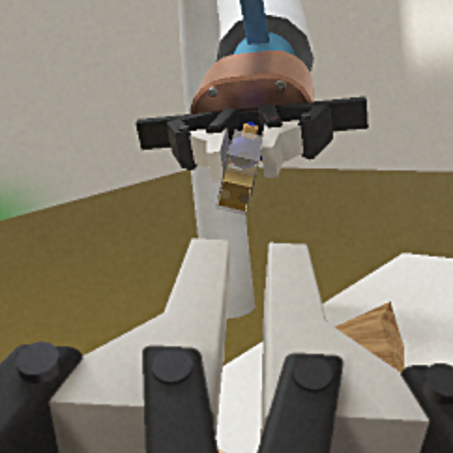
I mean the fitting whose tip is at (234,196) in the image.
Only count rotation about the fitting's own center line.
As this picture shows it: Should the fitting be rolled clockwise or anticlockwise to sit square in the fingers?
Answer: anticlockwise
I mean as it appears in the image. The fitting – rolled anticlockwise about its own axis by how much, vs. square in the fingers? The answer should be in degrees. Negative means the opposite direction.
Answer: -20
